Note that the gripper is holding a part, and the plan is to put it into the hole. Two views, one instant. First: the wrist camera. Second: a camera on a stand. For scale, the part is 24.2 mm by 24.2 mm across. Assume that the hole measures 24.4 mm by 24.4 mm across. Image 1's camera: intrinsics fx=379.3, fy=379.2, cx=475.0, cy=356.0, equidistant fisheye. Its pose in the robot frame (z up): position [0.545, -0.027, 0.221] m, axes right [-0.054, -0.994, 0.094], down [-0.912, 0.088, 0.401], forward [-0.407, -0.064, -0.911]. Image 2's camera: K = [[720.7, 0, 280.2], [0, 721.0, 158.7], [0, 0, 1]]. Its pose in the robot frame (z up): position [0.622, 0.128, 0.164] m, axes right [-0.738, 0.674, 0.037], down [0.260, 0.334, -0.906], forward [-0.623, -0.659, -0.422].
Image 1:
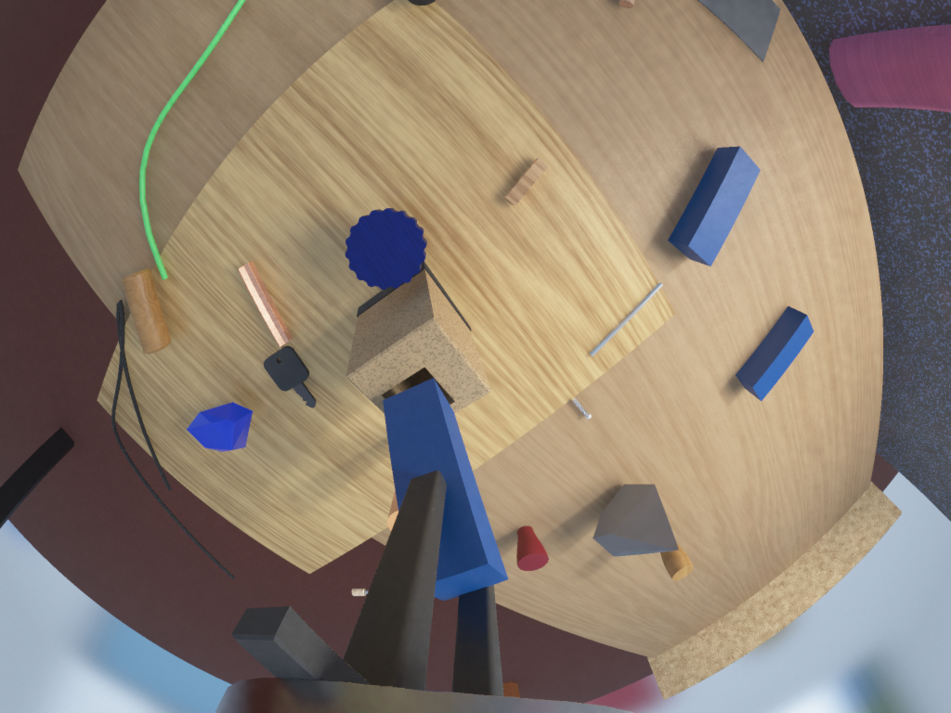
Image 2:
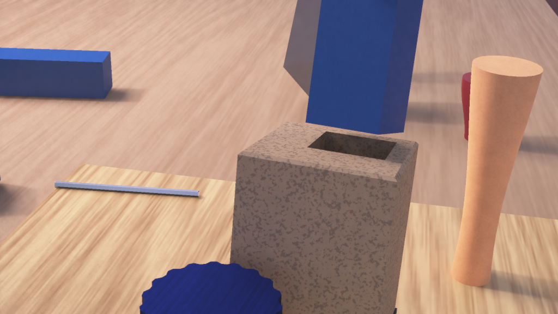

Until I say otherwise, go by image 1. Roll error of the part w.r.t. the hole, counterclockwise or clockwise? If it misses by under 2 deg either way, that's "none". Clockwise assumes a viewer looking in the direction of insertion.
clockwise
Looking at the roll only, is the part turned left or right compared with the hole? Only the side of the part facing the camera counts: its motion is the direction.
right
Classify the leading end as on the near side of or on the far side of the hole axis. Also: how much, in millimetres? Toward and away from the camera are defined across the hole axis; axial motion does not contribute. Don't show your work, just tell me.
0.0 mm
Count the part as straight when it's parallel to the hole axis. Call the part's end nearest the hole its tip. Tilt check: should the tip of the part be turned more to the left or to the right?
right
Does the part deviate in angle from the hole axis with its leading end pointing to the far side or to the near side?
near side
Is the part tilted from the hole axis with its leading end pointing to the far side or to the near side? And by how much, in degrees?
near side, 7.1 deg
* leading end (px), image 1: [419, 406]
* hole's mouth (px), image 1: [418, 398]
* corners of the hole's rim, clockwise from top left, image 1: [381, 395], [424, 366], [455, 401], [413, 426]
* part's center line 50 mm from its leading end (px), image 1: [442, 503]
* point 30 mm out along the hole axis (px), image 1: [423, 444]
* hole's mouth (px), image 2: [353, 144]
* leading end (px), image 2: [355, 127]
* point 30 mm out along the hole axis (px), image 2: [364, 51]
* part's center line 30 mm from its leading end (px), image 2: [368, 32]
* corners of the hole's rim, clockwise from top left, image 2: [307, 147], [326, 131], [397, 142], [384, 160]
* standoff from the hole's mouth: 5.7 mm
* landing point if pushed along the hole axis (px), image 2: [353, 144]
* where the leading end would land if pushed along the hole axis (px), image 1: [418, 398]
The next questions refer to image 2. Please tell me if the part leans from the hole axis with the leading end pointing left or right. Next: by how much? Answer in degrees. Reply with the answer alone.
left, 1.2 deg
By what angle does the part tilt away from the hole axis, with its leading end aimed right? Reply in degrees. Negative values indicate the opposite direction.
-1.2
